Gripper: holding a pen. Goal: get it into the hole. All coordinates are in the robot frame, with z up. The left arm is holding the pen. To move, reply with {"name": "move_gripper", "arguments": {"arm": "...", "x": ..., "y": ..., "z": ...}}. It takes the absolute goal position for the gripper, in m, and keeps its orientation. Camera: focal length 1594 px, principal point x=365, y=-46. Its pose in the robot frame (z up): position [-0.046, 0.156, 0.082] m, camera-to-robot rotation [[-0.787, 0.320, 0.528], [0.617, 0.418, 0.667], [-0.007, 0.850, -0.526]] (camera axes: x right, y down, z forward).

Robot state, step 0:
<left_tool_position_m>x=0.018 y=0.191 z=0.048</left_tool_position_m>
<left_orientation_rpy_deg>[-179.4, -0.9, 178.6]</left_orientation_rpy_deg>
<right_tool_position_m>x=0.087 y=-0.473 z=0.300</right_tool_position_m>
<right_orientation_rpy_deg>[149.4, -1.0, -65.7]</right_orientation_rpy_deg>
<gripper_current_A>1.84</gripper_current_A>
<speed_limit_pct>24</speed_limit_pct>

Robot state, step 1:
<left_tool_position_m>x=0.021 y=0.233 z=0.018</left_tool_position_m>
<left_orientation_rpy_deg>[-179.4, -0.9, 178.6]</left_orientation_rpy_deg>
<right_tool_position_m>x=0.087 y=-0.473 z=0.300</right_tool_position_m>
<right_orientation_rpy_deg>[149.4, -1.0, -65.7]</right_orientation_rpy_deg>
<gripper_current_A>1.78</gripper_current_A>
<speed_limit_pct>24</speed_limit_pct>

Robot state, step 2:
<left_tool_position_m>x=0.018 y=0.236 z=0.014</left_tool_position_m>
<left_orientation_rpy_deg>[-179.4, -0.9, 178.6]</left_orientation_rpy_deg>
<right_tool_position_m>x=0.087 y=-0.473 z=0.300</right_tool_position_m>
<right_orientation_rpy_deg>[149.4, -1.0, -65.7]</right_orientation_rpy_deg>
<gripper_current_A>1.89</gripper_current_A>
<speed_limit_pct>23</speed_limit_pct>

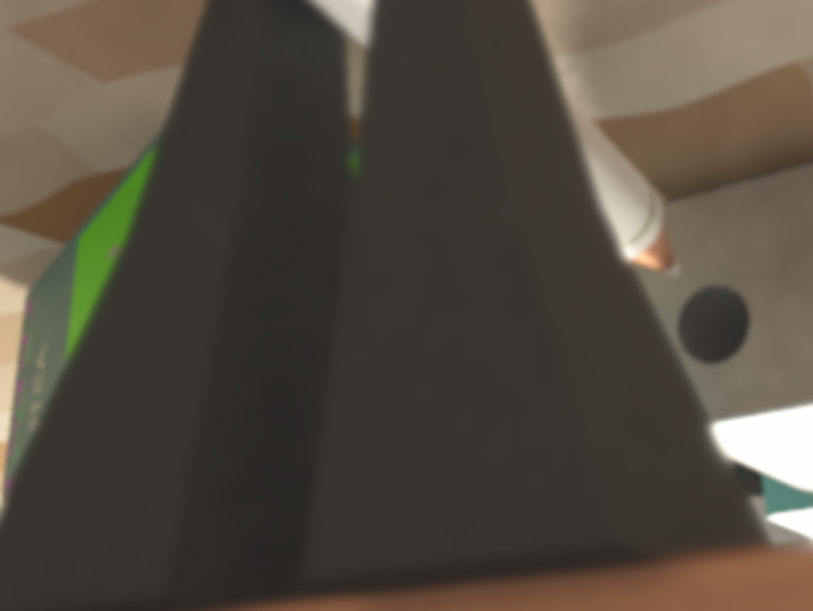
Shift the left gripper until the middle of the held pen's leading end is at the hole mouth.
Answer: {"name": "move_gripper", "arguments": {"arm": "left", "x": 0.019, "y": 0.246, "z": 0.017}}
